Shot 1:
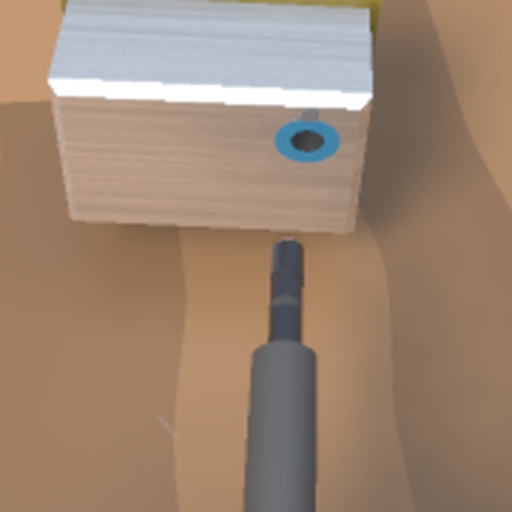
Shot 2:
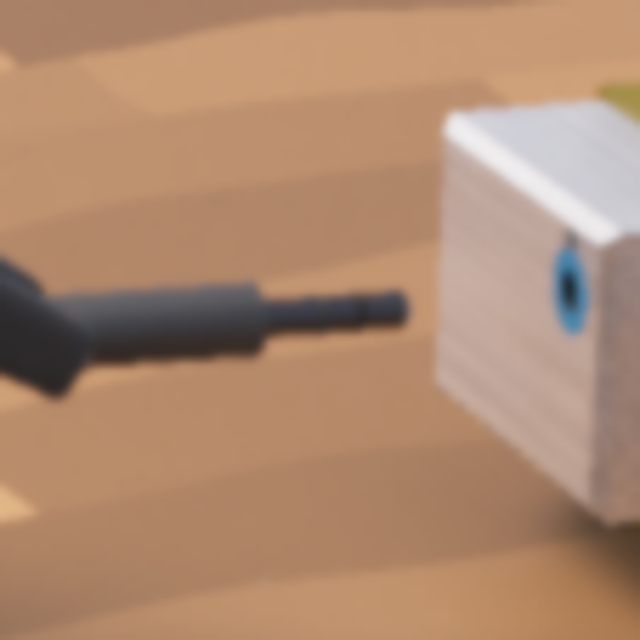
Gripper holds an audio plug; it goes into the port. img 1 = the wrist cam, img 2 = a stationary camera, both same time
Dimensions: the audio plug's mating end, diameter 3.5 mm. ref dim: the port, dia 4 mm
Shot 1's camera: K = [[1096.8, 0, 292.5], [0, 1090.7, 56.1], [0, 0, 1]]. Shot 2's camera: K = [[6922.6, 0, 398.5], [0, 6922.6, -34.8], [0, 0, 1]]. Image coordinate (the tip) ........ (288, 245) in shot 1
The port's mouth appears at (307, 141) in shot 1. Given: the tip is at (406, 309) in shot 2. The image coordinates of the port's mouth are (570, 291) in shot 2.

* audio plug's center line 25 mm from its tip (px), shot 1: (280, 464)
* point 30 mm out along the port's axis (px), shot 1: (302, 371)
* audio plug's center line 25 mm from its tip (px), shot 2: (133, 327)
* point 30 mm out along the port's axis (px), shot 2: (245, 321)
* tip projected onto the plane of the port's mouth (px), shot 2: (561, 294)
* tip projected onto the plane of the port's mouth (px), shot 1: (291, 145)
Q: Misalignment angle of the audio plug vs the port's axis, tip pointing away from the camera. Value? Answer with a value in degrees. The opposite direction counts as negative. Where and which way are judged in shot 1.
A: 1
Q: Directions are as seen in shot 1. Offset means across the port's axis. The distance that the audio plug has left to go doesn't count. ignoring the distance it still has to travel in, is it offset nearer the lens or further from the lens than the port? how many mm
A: further from the lens, 0.8 mm
